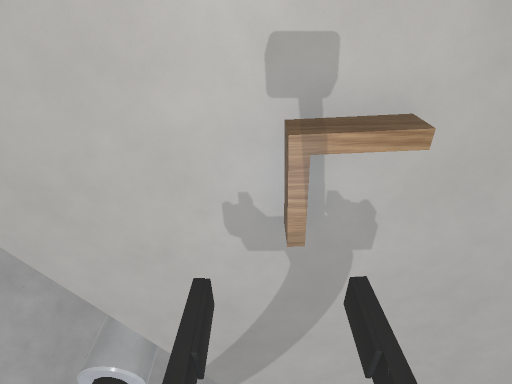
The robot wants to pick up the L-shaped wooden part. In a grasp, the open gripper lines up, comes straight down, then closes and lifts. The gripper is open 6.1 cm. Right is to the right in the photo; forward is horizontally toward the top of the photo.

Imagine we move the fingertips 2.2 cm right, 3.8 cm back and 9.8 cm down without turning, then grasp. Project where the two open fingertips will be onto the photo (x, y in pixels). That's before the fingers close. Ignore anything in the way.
(259, 222) and (332, 221)

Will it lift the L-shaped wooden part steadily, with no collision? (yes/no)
yes

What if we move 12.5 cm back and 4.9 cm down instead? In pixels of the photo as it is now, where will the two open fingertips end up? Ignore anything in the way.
(232, 338) and (304, 337)

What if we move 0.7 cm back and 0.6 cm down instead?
(215, 289) and (340, 288)

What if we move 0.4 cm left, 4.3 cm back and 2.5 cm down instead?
(216, 302) and (315, 301)

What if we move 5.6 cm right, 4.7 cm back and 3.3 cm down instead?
(311, 295) and (405, 294)

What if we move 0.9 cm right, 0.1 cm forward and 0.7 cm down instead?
(233, 278) and (361, 276)

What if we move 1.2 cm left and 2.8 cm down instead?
(197, 248) and (310, 247)

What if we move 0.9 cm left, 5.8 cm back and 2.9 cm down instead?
(211, 312) and (304, 311)
